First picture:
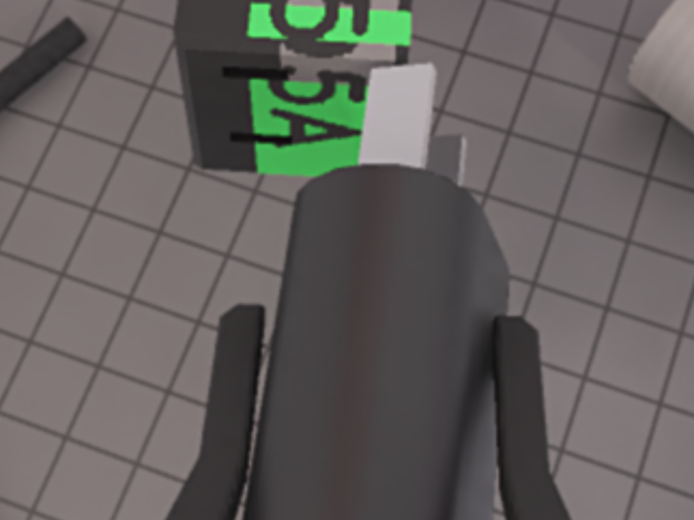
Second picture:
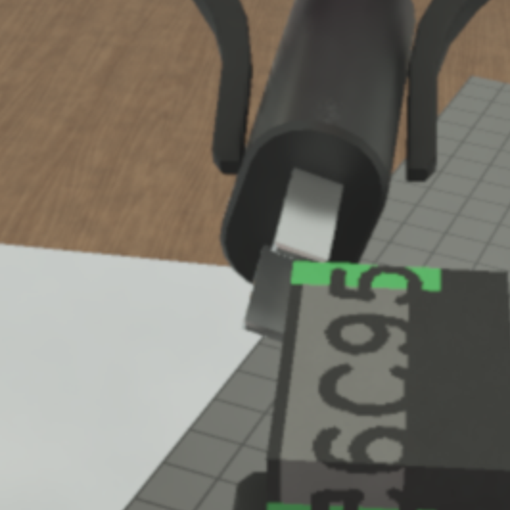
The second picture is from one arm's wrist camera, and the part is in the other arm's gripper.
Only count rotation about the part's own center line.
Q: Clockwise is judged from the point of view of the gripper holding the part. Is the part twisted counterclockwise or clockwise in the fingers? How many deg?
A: 18° counterclockwise
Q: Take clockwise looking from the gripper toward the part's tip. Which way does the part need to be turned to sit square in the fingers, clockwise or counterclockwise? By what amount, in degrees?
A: 18° clockwise
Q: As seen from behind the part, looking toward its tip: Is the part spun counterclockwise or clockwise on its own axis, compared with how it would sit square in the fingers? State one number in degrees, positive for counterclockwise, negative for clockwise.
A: 18
